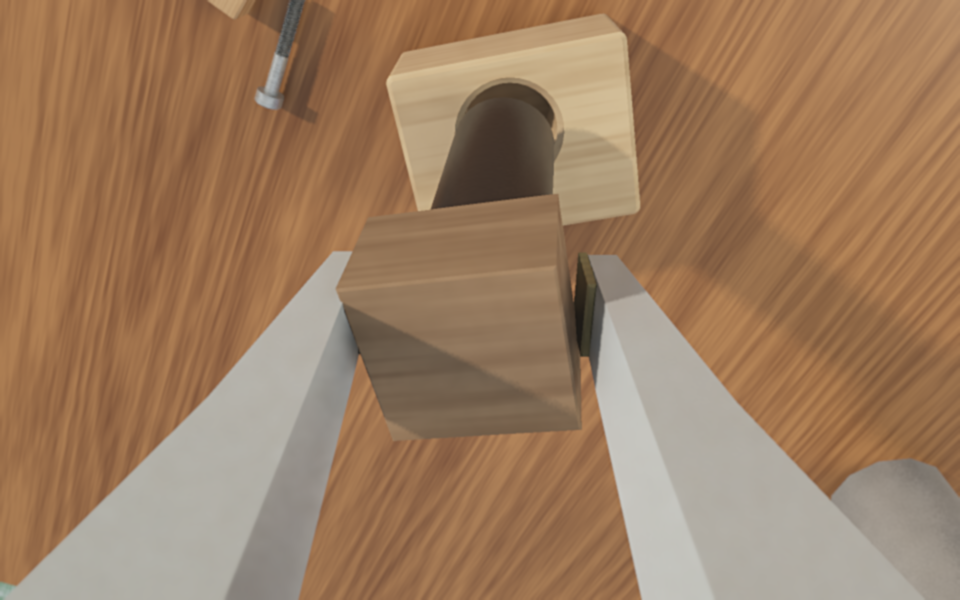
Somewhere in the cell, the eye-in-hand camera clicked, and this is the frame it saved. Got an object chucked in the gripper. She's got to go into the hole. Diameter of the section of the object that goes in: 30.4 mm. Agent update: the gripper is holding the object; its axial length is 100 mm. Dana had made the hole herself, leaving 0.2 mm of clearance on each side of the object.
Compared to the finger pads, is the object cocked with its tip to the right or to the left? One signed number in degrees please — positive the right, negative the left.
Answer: 6
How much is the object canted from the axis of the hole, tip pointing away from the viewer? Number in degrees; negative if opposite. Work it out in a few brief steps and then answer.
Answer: Tip at [504, 144]
50 mm back along its center line: [489, 228]
If it were straight, that would be at [507, 208]
The difference has a component of 19.7 px away from the viewer
At about 3.79 px/mm, that's 19.7 / 3.79 = 5.2 mm
Its back end leans asin(5.2 / 50) = 6° that way, so its tip points toward the viewer
Answer: -6
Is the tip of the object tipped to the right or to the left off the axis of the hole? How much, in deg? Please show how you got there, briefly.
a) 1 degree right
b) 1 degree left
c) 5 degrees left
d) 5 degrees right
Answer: Tip at [504, 144]
50 mm back along its center line: [489, 228]
If it were straight, that would be at [507, 208]
The difference has a component of 18.7 px to the left
At about 4.11 px/mm, that's 18.7 / 4.11 = 4.5 mm
Its back end leans asin(4.5 / 50) = 5° that way, so its tip points to the right
Answer: d
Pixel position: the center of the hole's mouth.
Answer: [509, 133]
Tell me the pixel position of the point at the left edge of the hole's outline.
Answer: [461, 136]
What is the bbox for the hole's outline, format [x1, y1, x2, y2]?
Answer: [461, 84, 557, 179]
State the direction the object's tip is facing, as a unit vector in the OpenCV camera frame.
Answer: [0.10, -0.59, 0.80]
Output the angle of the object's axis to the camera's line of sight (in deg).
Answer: 24 degrees
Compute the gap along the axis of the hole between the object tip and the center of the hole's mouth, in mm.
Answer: 11.6 mm
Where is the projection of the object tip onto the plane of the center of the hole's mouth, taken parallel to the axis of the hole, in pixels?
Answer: [504, 132]
